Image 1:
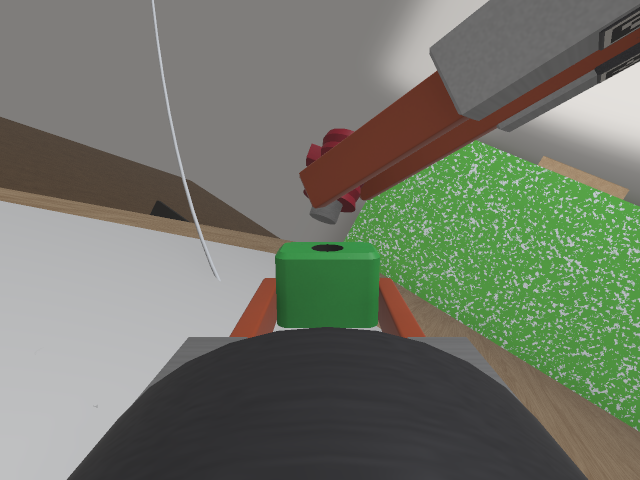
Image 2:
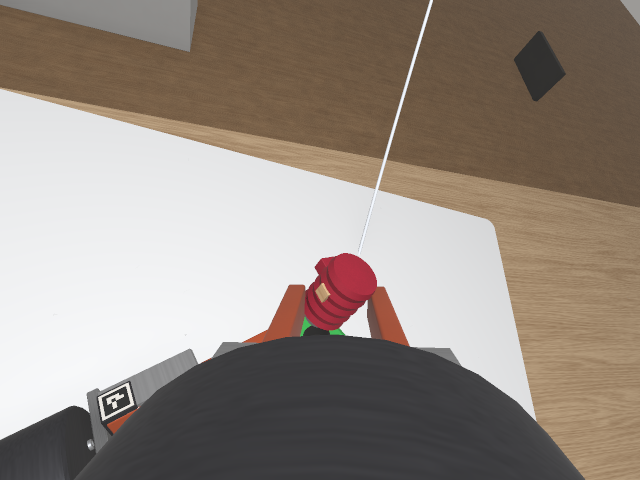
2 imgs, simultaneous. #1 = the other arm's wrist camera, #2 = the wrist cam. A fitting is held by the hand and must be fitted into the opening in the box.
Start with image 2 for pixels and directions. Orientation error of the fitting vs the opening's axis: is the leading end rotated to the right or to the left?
left
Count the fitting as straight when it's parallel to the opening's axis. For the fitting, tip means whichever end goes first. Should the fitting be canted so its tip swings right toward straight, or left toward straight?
Right
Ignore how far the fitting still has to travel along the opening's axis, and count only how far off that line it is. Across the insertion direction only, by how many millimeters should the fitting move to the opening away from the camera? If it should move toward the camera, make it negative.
-2.6 mm
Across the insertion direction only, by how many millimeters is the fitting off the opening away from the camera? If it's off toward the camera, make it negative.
+2.6 mm
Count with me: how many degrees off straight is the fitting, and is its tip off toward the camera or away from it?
6 degrees, away from the camera.
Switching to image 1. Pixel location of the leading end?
(322, 219)
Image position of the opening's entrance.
(327, 247)
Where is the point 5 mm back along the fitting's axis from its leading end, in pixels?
(326, 209)
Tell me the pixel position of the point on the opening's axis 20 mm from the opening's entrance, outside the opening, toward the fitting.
(327, 206)
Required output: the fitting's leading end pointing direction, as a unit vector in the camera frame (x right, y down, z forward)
[-0.33, 0.93, -0.17]
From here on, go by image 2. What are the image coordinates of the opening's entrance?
(316, 335)
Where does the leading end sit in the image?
(315, 316)
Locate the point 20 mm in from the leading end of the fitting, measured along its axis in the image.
(333, 297)
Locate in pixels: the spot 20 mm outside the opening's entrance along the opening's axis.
(315, 313)
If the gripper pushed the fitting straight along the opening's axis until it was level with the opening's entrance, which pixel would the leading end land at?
(316, 332)
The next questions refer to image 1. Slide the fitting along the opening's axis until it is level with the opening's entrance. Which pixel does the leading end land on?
(322, 247)
